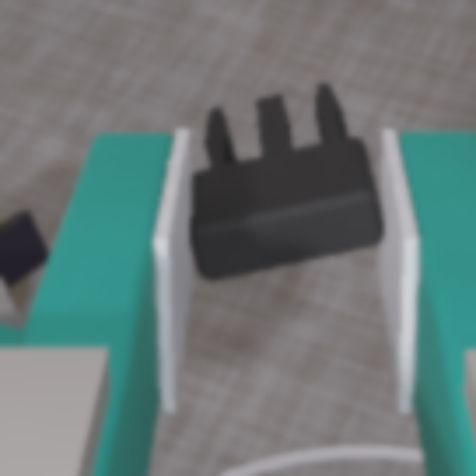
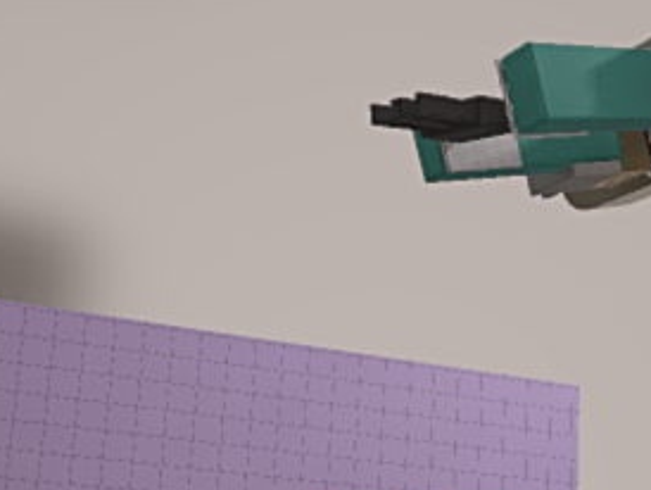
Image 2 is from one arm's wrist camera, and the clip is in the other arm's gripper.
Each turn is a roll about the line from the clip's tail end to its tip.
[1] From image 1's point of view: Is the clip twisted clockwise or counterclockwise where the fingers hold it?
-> Counterclockwise

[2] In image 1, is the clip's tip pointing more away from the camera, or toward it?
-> Away

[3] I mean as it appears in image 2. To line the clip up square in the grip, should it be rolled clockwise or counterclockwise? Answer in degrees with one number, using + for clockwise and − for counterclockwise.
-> -12
